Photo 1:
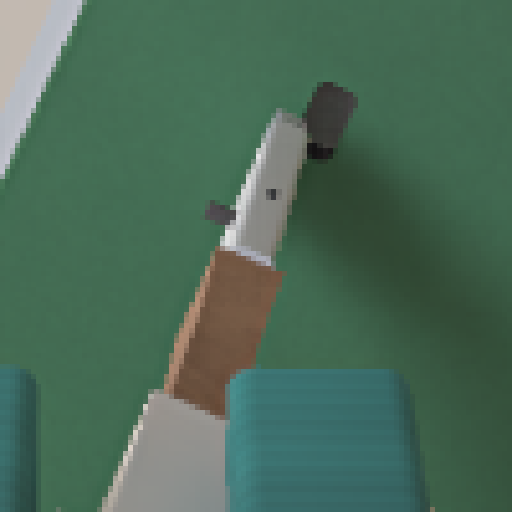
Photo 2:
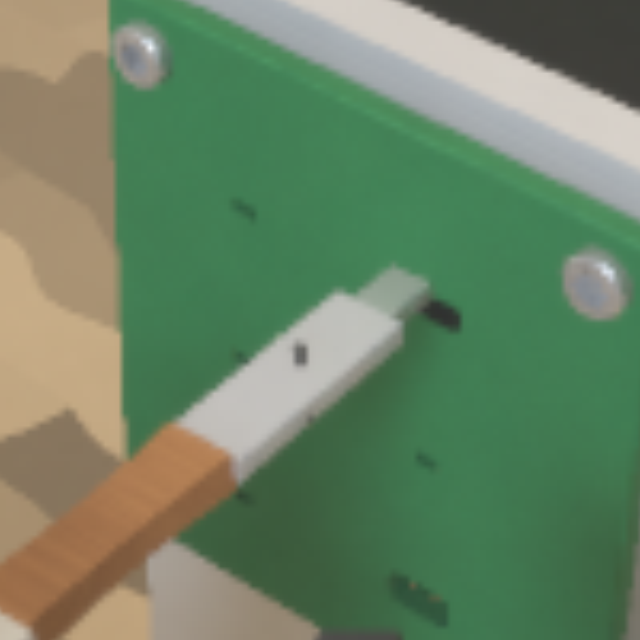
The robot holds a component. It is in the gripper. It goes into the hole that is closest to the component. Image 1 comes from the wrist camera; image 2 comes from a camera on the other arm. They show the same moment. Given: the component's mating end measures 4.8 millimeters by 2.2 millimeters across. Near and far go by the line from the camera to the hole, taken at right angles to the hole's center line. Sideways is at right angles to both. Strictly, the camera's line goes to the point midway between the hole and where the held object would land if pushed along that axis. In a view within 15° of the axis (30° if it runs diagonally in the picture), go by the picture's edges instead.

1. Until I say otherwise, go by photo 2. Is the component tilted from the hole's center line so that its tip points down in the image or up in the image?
up

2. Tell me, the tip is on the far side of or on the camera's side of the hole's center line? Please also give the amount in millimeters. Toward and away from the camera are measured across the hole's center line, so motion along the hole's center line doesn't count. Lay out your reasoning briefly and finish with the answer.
Photo 2: tip at (411, 282), hole at (436, 310)
Photo 1: tip at (280, 144), hole at (324, 121)
Let g be the gap along the axis, d the offset away from photo 2's camera, and s the offset downward in photo 2
s ≈ -3.4 mm
In photo 2 it looks 0.2 mm out along the axis: 0.78 g + 0.63 d + 0.01 s = 0.2
In photo 1 it looks -1.9 mm across the axis (right is positive): 0.82 d + 0.57 s = -1.9
Solving: g = 0.3 mm, d = 0.0 mm
Final answer: 0.0 mm
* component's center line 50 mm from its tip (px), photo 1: (176, 479)
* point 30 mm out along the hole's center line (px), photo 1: (240, 278)
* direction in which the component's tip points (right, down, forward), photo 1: [0.16, -0.27, 0.95]
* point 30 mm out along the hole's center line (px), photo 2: (212, 483)
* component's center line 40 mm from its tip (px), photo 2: (97, 543)
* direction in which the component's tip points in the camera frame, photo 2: [0.55, -0.50, 0.67]
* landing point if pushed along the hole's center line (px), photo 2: (413, 281)
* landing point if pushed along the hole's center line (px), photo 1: (280, 143)

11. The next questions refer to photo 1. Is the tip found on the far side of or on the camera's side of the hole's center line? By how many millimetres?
far side, 2.8 mm
